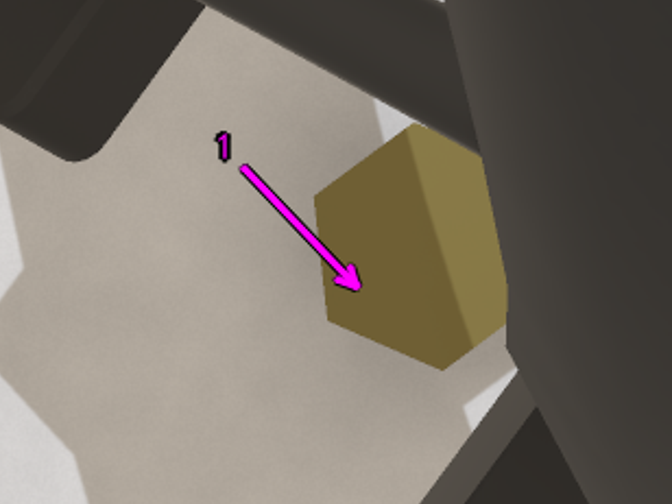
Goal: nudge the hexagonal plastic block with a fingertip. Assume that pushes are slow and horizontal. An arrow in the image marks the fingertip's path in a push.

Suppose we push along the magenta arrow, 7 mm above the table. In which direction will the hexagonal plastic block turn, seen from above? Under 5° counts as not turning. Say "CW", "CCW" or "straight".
CCW
